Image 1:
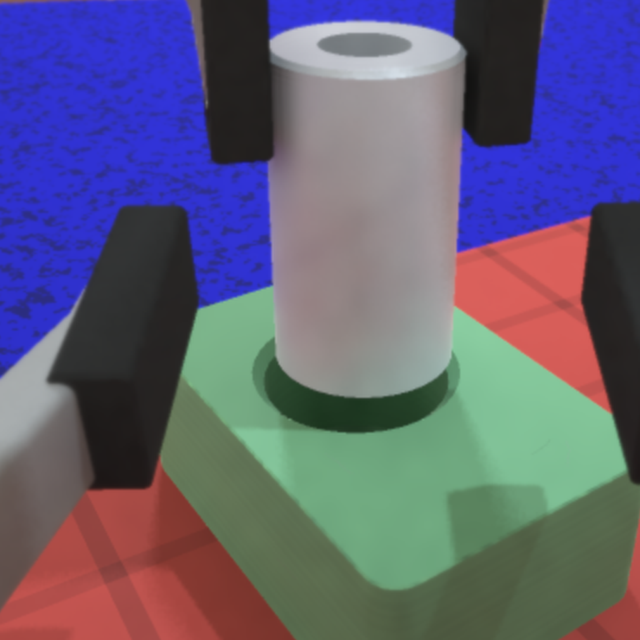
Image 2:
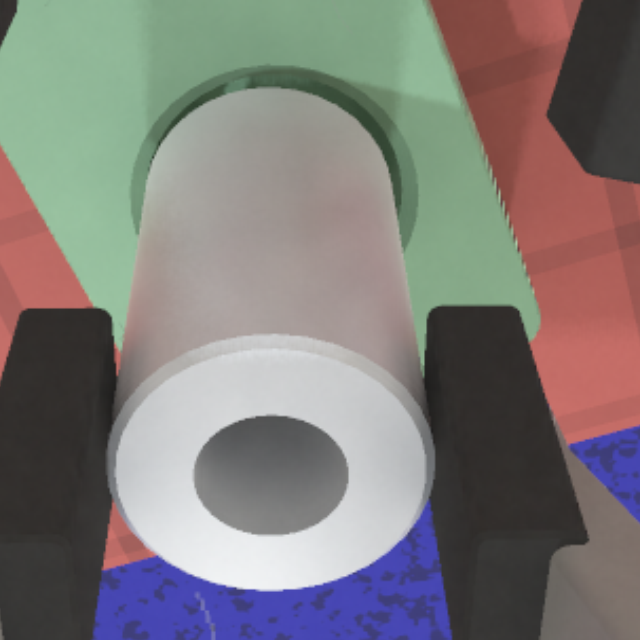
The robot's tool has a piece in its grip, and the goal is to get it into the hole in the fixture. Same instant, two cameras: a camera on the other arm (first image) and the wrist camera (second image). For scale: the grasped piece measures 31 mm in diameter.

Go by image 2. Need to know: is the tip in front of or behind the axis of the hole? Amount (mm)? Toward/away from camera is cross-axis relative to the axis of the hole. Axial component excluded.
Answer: in front, 3 mm
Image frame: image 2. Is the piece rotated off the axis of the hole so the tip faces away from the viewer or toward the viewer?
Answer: toward
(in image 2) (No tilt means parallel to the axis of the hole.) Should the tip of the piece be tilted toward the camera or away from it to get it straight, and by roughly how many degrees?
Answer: Away from the camera, 2°
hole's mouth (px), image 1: (356, 368)
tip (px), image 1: (364, 347)
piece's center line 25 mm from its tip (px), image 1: (364, 218)
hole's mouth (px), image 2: (274, 203)
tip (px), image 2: (269, 202)
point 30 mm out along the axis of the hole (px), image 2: (276, 320)
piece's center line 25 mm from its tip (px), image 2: (269, 310)
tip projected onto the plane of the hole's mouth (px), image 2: (269, 181)
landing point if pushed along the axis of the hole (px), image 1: (363, 377)
